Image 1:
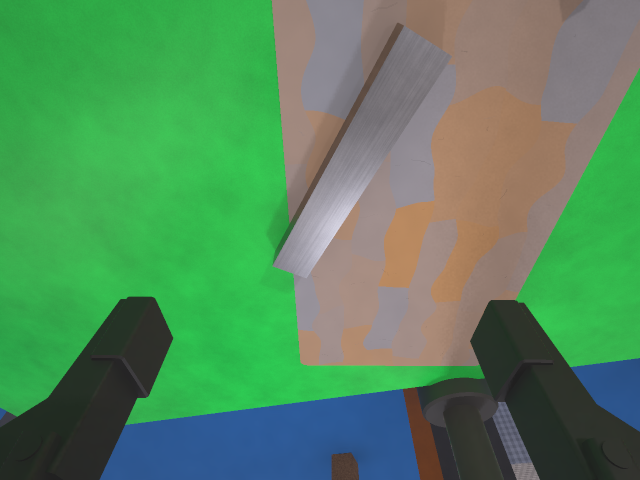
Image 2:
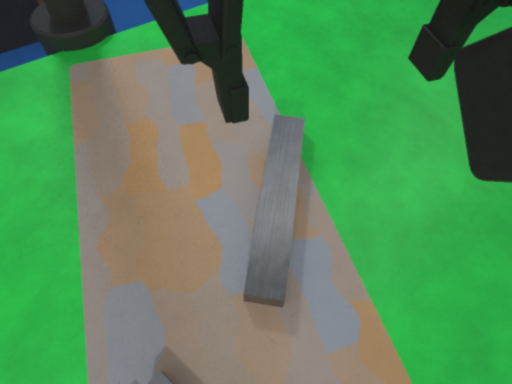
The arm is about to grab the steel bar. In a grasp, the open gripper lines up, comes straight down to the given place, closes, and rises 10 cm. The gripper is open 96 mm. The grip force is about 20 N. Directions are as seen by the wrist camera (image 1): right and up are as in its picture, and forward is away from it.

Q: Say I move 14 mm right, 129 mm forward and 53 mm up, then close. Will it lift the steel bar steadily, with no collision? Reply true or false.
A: false
